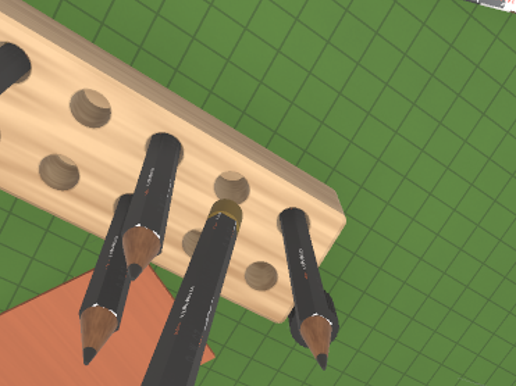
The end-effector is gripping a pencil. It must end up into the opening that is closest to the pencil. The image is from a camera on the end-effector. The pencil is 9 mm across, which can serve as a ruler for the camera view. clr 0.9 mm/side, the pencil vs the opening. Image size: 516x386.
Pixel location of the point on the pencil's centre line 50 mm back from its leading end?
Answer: (203, 281)

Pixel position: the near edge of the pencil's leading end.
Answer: (227, 201)

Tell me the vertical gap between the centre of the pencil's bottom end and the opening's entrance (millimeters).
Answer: 23.8 mm

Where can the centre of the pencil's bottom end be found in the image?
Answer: (227, 212)

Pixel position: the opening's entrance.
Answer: (231, 189)

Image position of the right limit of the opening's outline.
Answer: (249, 190)

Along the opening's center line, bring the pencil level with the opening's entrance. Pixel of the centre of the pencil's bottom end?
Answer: (227, 188)

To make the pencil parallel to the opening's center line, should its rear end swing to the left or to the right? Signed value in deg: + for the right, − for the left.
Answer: 6

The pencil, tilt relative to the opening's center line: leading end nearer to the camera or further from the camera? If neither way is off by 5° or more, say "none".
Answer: none
